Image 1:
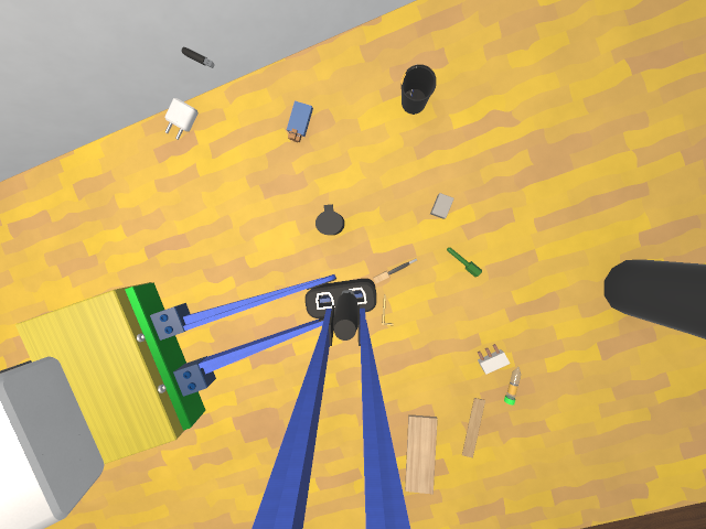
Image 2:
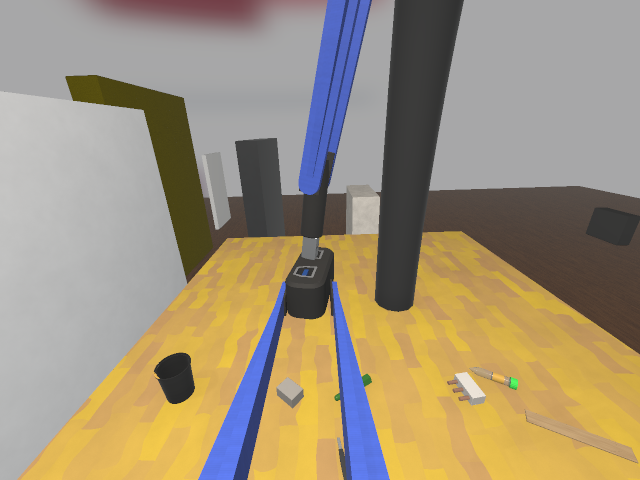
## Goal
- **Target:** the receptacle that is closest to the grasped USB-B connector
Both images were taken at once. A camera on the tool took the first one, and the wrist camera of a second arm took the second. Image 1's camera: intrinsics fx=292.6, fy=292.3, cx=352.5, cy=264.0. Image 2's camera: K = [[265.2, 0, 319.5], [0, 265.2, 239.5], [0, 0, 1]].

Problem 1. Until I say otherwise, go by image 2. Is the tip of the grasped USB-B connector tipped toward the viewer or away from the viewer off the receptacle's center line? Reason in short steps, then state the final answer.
Tip at (309, 256)
30 mm back along its center line: (314, 200)
If it were straight, that would be at (307, 200)
The difference has a component of 0.5 px away from the viewer
At about 0.48 px/mm, that's 0.5 / 0.48 = 1.0 mm
Its rear end leans asin(1.0 / 30) = 2° that way, so its tip points toward the viewer
Answer: Toward

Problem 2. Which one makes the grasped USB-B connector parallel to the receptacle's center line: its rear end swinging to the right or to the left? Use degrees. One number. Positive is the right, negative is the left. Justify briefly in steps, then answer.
Tip at (309, 256)
30 mm back along its center line: (314, 200)
If it were straight, that would be at (307, 200)
The difference has a component of 7.4 px to the right
At about 2.06 px/mm, that's 7.4 / 2.06 = 3.6 mm
Its rear end leans asin(3.6 / 30) = 7° that way, so its tip points to the left
Answer: -7

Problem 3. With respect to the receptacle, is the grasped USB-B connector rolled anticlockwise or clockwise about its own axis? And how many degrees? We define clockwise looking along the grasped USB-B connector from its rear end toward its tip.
1 degree clockwise

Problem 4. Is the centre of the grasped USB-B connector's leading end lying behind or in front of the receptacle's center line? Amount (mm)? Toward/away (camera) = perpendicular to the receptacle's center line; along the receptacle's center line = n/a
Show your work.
Image 2: tip at (309, 256), receptacle at (313, 254)
Image 1: tip at (348, 296), receptacle at (356, 296)
Let g be the gap along the axis, d the offset away from image 2's camera, and s the offset to the right in image 2
s ≈ -2.1 mm
In image 2 it looks -1.2 mm out along the axis: 0.91 g + 0.42 d = -1.2
In image 1 it looks -4.9 mm across the axis (right is positive): 0.75 d + 0.66 s = -4.9
Solving: g = 0.8 mm, d = -4.7 mm
Answer: 4.7 mm in front
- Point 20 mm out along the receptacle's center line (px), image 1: (354, 303)
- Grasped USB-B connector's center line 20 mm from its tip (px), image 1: (347, 307)
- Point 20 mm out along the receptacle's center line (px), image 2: (312, 218)
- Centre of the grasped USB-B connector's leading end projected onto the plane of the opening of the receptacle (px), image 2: (309, 258)
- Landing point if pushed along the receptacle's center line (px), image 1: (348, 295)

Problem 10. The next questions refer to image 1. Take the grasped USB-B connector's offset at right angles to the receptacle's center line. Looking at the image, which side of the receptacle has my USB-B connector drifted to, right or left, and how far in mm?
Left, 5.1 mm

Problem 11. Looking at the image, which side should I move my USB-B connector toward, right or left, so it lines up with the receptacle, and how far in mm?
Right, 5.1 mm
